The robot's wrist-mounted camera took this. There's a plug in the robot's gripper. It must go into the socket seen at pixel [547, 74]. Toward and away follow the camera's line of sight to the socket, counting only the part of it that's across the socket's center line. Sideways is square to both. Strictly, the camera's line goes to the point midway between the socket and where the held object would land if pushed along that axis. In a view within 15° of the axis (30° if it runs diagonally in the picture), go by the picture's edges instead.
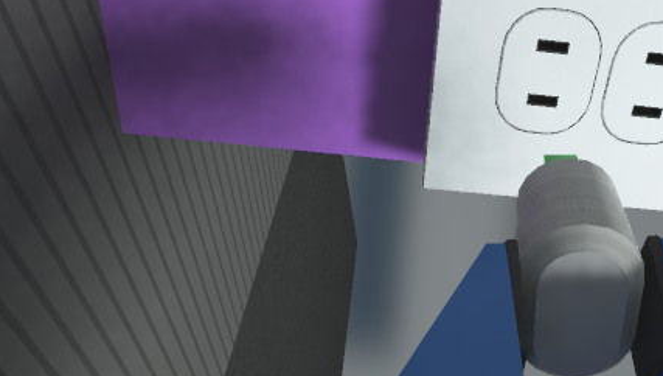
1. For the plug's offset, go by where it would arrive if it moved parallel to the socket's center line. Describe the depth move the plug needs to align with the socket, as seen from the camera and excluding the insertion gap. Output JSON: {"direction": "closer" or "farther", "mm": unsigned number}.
{"direction": "closer", "mm": 11.2}
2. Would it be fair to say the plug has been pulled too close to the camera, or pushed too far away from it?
pushed
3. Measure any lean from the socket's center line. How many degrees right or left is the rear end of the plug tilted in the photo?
5° left.
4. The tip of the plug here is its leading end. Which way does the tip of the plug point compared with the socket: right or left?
Right
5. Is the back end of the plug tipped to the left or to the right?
left
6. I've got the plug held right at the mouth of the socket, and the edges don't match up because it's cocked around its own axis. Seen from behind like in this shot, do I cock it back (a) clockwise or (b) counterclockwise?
a
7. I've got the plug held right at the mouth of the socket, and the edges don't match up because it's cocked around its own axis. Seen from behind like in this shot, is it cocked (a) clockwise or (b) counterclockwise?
b
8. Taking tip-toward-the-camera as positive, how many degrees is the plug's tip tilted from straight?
-4 degrees
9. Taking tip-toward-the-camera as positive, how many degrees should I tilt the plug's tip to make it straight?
4 degrees
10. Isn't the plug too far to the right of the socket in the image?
No
